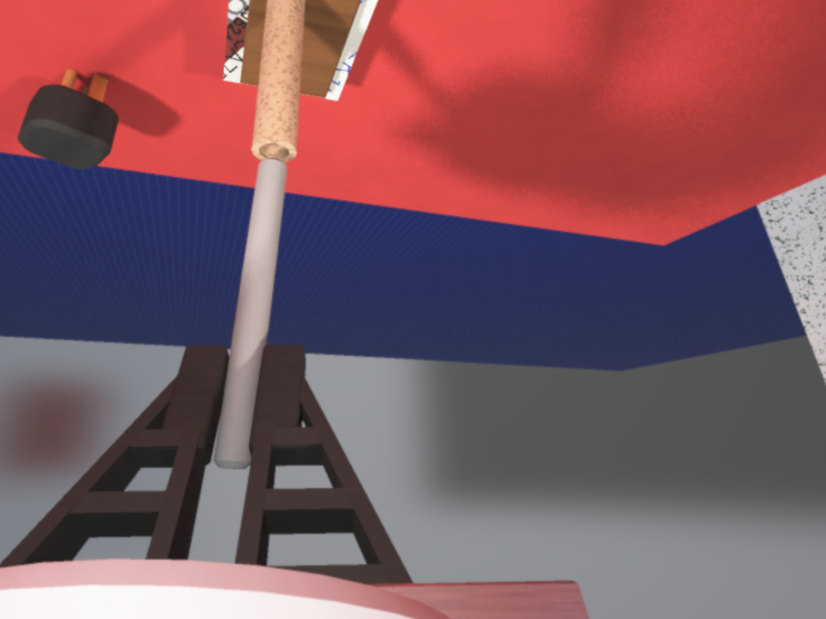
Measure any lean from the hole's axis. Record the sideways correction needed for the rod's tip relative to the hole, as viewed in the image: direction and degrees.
Left, 3°
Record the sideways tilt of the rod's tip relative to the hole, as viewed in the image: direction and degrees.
Right, 3°
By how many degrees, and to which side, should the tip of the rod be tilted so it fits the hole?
3° to the left
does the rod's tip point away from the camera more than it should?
yes
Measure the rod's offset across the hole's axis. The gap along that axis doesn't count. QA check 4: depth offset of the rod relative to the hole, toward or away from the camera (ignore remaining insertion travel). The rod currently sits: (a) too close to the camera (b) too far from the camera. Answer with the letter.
b
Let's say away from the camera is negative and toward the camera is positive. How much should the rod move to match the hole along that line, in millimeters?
+1 mm
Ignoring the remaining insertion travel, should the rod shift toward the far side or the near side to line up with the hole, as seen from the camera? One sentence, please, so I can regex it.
It should shift toward the near side.
